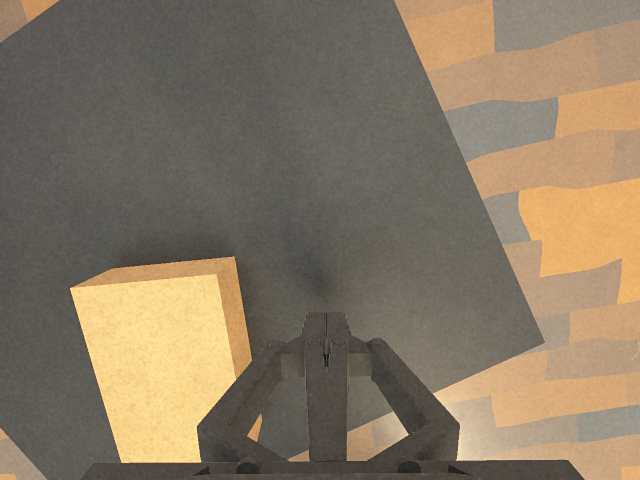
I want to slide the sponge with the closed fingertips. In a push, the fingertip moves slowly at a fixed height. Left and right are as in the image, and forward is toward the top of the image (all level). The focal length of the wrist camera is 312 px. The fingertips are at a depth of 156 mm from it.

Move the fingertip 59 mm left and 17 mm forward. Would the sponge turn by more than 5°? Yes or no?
Yes

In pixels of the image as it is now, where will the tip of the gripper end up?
[204, 289]

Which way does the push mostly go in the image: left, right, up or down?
left

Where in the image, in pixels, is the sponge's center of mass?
[180, 363]
